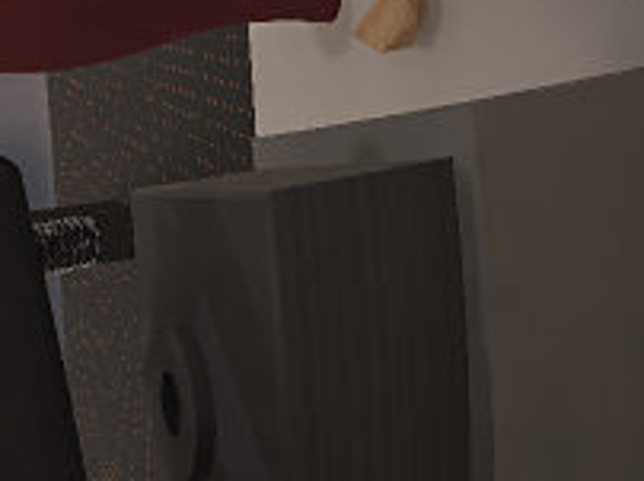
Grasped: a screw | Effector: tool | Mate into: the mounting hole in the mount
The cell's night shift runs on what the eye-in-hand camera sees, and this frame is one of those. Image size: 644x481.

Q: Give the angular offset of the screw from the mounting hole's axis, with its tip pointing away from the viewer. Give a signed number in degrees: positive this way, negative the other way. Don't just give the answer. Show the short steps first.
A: If it were straight, the screw would be seen about 78° from end-on
It's seen about 69° from end-on
Its rear end leans 78 - 69 = 9° toward the viewer, so its tip points away from the viewer
Answer: 9
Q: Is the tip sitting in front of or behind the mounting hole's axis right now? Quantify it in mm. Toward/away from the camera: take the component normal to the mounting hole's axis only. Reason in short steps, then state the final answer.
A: Tip at (90, 240), mounting hole at (170, 403)
Gap along the axis ≈ 6.0 mm
Pushed straight in, it lands at (140, 232)
Its miss has a component of 9.0 px away from the viewer
Scale that way ≈ 2.26 px/mm
Offset = 9.0 / 2.26 = 4.0 mm
Answer: 4.0 mm behind
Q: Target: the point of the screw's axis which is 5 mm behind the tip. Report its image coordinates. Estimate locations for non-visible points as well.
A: (49, 248)
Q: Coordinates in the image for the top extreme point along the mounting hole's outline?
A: (166, 370)
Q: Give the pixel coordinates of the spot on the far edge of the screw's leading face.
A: (82, 243)
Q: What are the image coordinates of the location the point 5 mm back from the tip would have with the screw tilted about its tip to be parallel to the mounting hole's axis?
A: (47, 245)
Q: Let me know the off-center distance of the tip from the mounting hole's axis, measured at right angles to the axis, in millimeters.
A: 20.1
